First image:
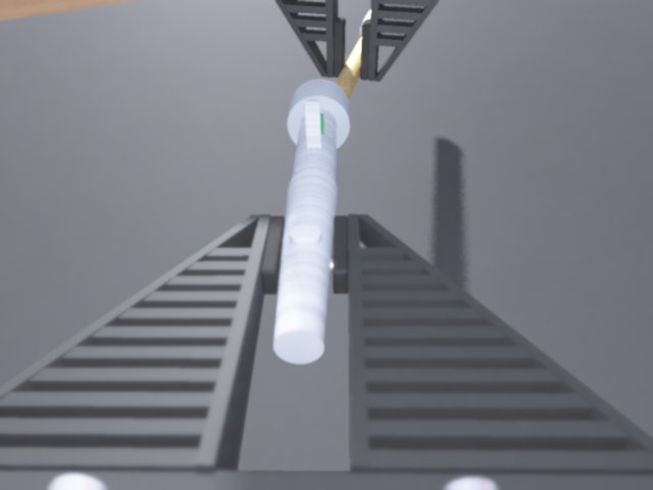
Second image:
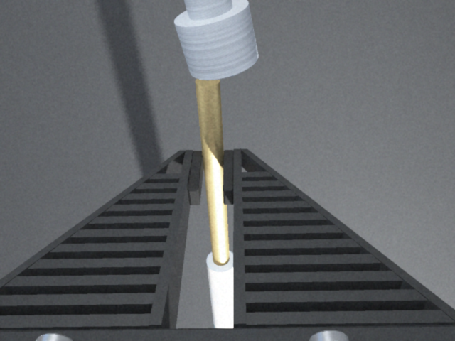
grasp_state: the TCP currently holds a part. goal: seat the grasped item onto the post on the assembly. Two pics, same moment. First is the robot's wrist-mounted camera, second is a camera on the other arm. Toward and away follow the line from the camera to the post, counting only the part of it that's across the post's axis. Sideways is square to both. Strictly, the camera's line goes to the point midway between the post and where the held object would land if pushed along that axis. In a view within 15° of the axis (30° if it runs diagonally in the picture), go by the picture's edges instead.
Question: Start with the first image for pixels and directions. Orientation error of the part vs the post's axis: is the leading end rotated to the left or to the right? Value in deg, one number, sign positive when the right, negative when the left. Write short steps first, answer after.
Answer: Leading end at (320, 107)
50 mm back along its center line: (310, 219)
If it were straight, that would be at (257, 216)
The difference has a component of 47.5 px to the right
At about 5.55 px/mm, that's 47.5 / 5.55 = 8.6 mm
Its rear end leans asin(8.6 / 50) = 10° that way, so its leading end points to the left
Final answer: -10
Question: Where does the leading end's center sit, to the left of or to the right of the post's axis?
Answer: left
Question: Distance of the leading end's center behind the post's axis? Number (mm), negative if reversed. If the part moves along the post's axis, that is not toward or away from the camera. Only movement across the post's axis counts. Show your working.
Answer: The first image: leading end at (320, 107), post at (337, 100)
The second image: leading end at (224, 64), post at (207, 80)
Let g be the gap along the axis, d the offset away from the first image's camera, and s the offset to the right in the first image
s ≈ -2.9 mm
In the first image it looks 3.6 mm out along the axis: 0.43 g + 0.9 d + 0.02 s = 3.6
In the second image it looks 3.2 mm out along the axis: 0.91 g + 0.36 d + 0.22 s = 3.2
Solving: g = 3.2 mm, d = 2.5 mm
Final answer: 2.5
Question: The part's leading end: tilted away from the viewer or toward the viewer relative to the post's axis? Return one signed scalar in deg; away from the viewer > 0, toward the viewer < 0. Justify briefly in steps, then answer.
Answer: Leading end at (320, 107)
50 mm back along its center line: (310, 219)
If it were straight, that would be at (257, 216)
The difference has a component of 19.4 px toward the viewer
At about 4.3 px/mm, that's 19.4 / 4.3 = 4.5 mm
Its rear end leans asin(4.5 / 50) = 5° that way, so its leading end points away from the viewer
Final answer: 5
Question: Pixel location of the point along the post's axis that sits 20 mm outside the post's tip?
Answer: (319, 134)
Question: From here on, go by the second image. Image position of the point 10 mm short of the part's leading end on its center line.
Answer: (212, 16)
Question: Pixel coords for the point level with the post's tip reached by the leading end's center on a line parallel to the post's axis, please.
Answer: (224, 78)
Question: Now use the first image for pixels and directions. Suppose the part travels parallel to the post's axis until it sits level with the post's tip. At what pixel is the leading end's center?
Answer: (323, 102)
